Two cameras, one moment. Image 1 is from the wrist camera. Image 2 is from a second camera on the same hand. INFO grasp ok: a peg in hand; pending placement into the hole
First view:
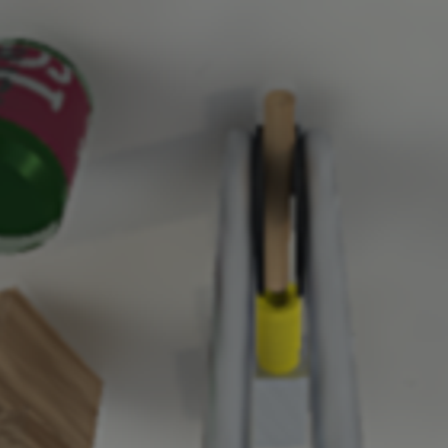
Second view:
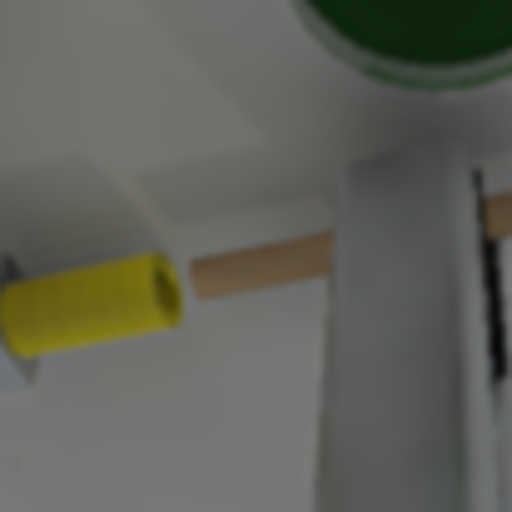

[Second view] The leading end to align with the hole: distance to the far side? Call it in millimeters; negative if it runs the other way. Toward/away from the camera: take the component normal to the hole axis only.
0
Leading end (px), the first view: (276, 281)
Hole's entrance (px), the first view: (277, 295)
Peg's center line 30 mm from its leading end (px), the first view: (279, 146)
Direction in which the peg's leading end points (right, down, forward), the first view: [-0.02, 0.87, 0.50]
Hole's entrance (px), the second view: (167, 289)
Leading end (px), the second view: (197, 279)
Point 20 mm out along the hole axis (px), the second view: (346, 248)
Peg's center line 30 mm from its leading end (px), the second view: (477, 220)
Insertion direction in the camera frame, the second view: [-0.96, 0.26, 0.14]
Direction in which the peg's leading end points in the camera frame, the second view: [-0.96, 0.24, 0.13]
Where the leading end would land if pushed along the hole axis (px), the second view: (167, 286)
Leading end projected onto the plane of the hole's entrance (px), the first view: (276, 294)
